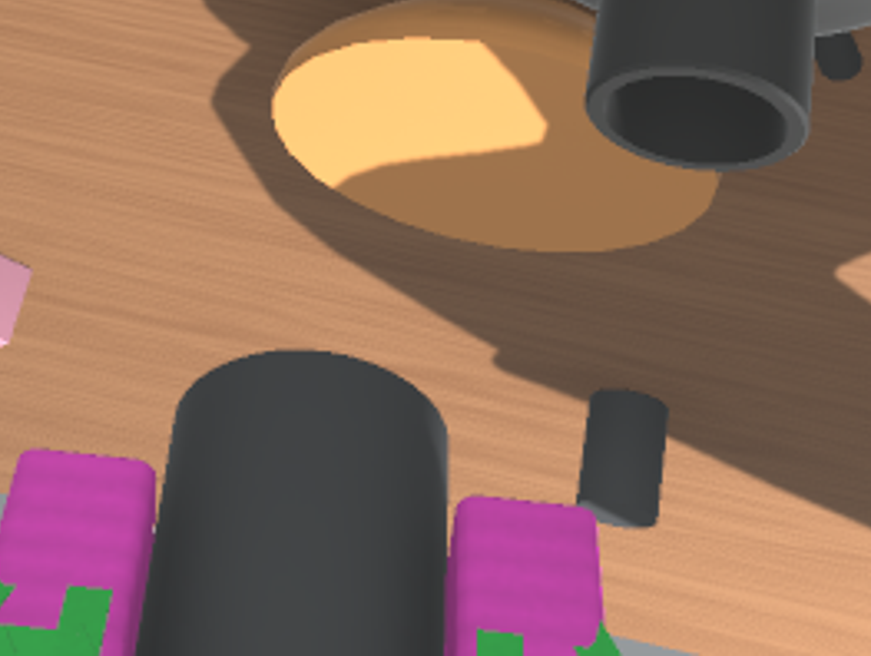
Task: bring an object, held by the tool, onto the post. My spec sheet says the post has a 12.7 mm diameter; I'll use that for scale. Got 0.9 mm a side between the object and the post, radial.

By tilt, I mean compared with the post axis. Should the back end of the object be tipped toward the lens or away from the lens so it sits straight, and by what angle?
Away from the lens, 18°

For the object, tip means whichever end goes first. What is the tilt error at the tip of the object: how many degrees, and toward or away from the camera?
18° away from the camera

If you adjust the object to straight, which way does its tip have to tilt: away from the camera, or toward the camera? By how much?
Toward the camera, 18 degrees

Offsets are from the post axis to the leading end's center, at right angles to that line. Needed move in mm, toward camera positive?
31.8 mm

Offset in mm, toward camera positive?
-31.8 mm

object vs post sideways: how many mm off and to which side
20.2 mm, left

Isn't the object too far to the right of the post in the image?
No

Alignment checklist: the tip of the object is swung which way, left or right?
left

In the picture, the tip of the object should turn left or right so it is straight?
right
